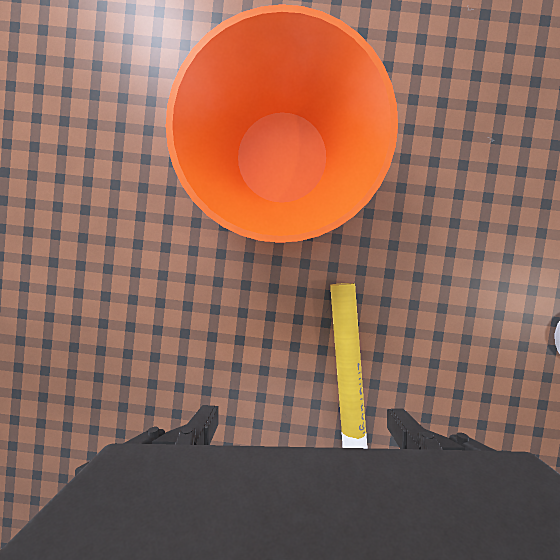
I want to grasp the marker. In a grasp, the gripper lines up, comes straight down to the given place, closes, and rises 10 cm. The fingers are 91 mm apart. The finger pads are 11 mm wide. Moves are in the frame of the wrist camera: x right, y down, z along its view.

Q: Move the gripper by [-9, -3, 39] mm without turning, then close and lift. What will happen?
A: A finger hits the marker on the way in.

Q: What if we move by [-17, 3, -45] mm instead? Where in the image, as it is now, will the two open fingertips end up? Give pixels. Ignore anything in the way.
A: [149, 477] and [386, 482]

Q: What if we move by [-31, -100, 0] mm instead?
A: [162, 232] and [329, 233]
